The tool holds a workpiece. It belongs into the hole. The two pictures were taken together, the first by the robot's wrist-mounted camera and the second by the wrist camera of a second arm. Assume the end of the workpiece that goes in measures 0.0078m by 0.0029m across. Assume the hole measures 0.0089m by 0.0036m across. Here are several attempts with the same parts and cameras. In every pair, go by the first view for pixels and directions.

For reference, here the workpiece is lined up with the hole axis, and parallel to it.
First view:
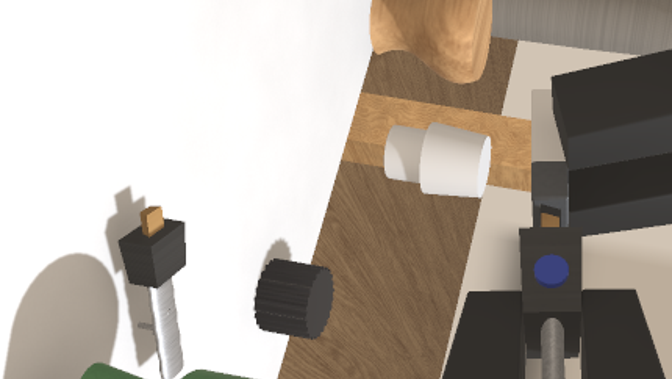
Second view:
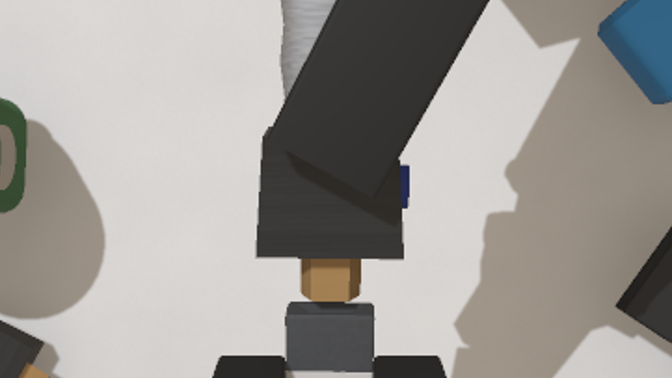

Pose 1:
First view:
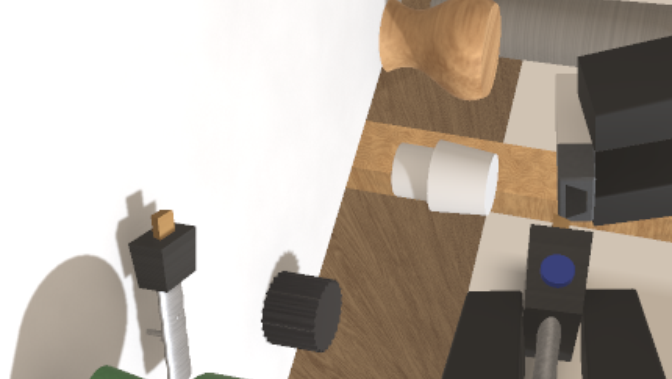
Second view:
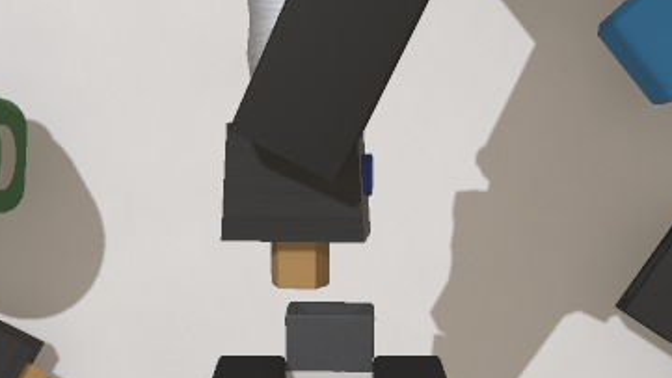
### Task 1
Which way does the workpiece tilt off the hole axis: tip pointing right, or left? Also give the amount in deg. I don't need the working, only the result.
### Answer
Right, 6°
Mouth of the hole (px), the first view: (576, 202)
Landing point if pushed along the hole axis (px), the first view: (560, 218)

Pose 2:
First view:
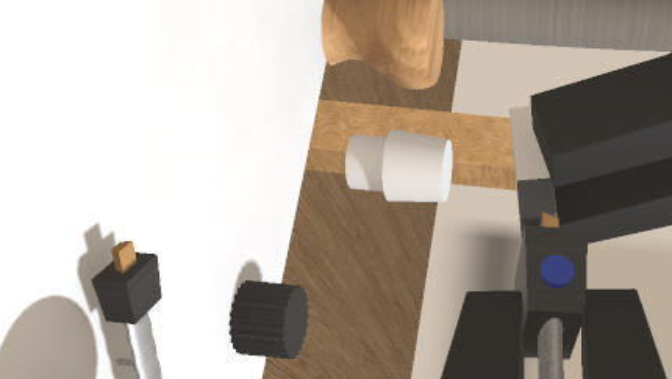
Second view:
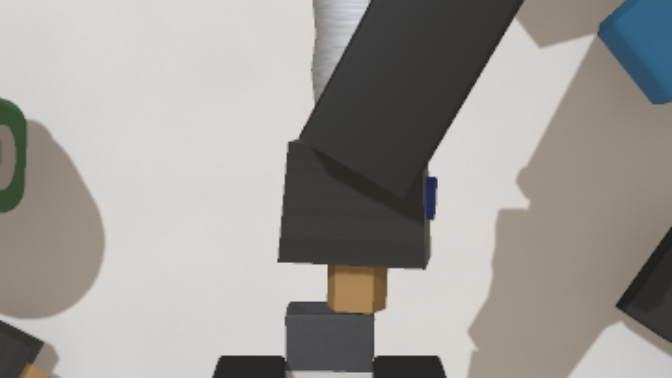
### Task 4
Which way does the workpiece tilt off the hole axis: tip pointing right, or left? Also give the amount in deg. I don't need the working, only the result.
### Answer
Right, 5°
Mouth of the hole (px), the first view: (539, 235)
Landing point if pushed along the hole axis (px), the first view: (548, 224)

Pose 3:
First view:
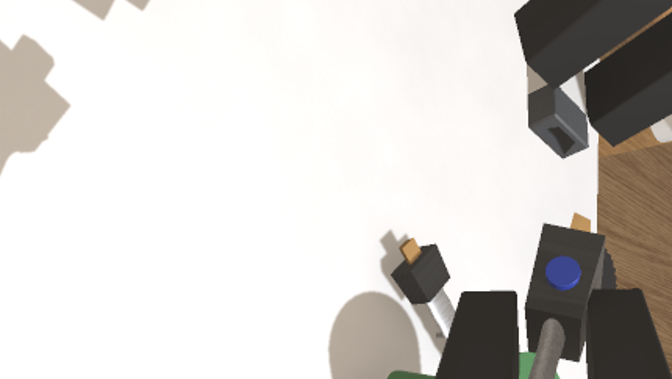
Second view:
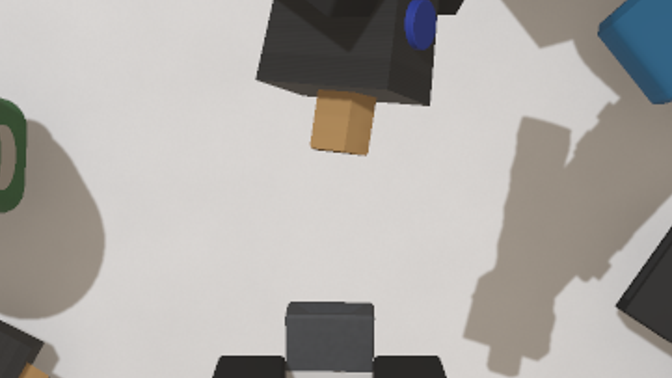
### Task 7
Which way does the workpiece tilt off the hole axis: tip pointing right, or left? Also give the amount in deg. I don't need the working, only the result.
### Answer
Right, 15°
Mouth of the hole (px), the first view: (559, 138)
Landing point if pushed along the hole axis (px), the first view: (576, 129)

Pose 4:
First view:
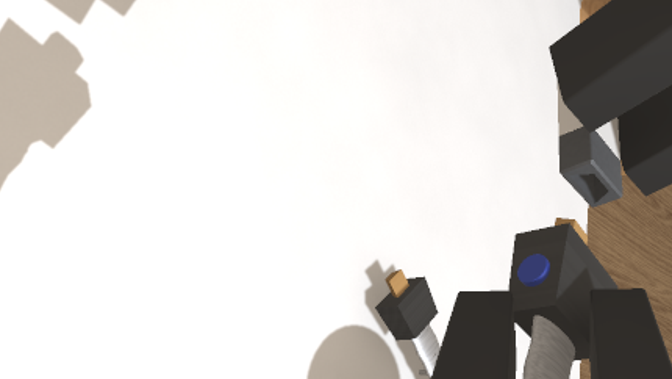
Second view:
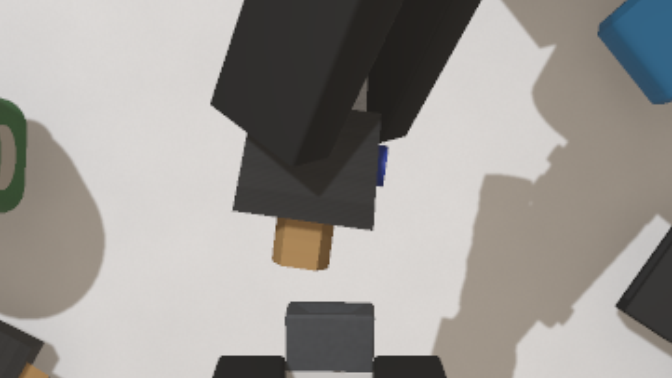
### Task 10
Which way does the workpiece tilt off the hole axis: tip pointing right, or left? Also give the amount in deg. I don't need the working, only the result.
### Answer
Right, 10°
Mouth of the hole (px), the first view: (592, 186)
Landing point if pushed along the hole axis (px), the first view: (573, 210)
